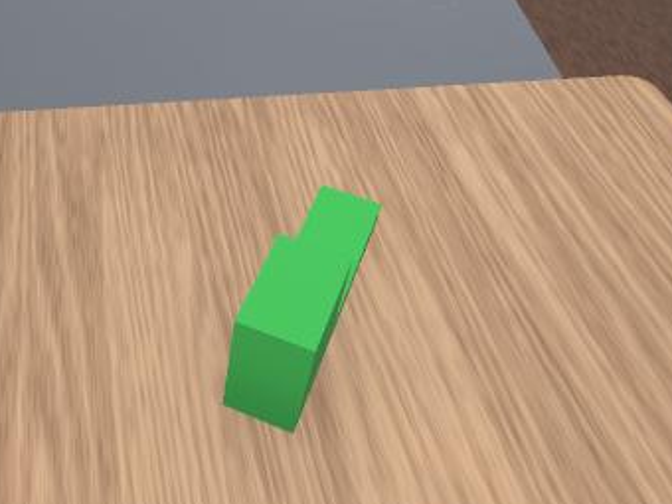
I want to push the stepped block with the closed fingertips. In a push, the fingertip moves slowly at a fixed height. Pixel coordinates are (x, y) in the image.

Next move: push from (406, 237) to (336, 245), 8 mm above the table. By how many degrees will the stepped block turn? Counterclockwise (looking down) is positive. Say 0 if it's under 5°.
21
